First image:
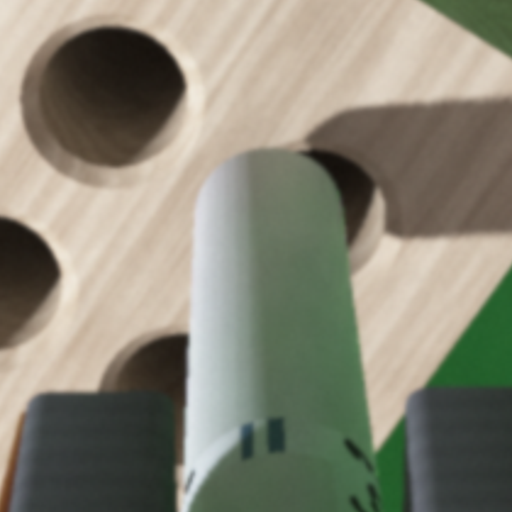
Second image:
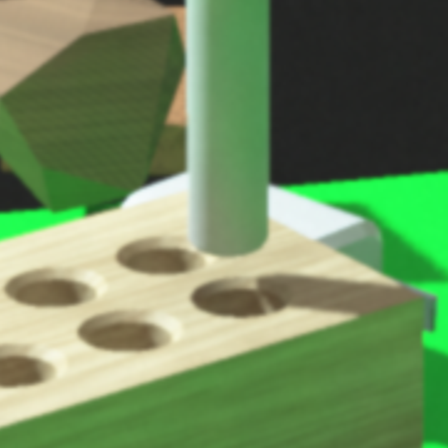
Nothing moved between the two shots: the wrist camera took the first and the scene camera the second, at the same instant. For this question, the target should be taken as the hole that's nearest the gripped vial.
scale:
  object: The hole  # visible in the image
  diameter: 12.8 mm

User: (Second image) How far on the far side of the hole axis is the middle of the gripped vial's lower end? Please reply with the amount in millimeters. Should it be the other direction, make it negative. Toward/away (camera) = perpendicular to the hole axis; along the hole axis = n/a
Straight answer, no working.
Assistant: 5.1

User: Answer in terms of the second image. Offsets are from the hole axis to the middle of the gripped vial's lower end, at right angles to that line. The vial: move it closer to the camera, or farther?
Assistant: Closer

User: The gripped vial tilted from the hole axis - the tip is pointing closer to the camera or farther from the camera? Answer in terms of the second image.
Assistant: farther

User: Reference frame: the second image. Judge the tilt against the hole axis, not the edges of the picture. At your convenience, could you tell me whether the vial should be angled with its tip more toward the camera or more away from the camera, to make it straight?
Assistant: Toward
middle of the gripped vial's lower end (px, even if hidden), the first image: (268, 211)
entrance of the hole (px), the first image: (312, 225)
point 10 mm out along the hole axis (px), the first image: (313, 272)
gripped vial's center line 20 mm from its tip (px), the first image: (273, 320)
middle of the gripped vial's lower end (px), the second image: (228, 242)
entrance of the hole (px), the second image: (242, 297)
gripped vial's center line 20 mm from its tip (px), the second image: (228, 119)
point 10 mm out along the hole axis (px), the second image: (241, 235)
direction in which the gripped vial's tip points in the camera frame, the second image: [0.02, 0.87, 0.49]
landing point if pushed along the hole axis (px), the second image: (228, 283)
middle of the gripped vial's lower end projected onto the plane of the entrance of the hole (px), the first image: (269, 181)

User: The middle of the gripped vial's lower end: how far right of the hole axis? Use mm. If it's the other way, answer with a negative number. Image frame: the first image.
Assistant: -3.7
